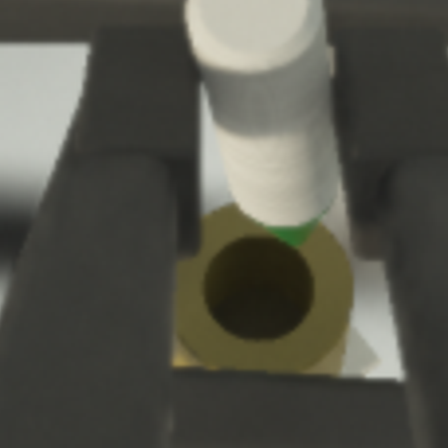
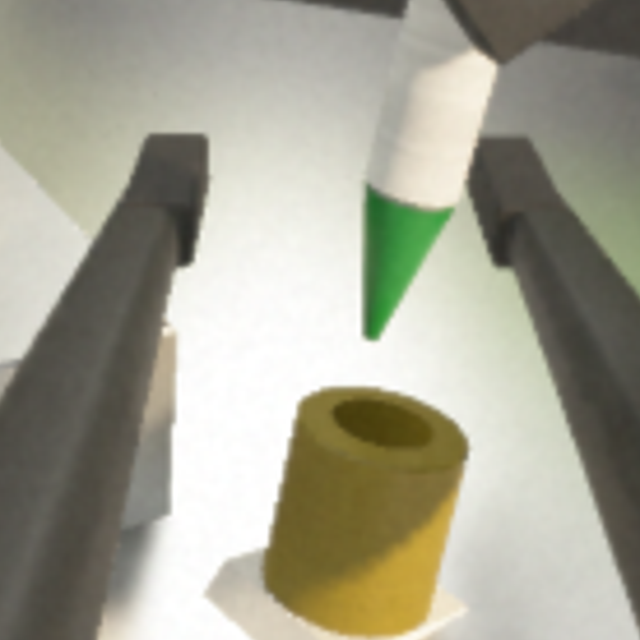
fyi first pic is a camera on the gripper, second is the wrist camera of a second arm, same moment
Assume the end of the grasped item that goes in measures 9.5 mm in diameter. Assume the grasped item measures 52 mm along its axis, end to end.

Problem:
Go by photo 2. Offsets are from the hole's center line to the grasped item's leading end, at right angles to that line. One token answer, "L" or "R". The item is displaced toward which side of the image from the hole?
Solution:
L
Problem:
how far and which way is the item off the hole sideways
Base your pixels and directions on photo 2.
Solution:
3 mm left
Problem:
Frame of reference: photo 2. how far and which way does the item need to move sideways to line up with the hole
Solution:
3 mm right
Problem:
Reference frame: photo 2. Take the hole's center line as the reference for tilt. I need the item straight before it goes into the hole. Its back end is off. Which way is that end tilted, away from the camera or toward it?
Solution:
Toward the camera.
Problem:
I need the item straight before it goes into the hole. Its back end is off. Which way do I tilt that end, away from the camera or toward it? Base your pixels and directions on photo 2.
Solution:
Away from the camera.
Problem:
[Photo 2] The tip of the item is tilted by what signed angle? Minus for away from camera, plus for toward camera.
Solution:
-5°
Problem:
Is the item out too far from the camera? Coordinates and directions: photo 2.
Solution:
Yes
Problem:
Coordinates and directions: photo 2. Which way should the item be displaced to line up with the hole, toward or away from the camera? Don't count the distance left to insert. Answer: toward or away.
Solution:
toward
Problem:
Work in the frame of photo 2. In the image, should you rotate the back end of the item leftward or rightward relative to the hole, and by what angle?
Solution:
Leftward, 2°
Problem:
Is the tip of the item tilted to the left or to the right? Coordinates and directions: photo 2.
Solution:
The tip is tilted to the left.
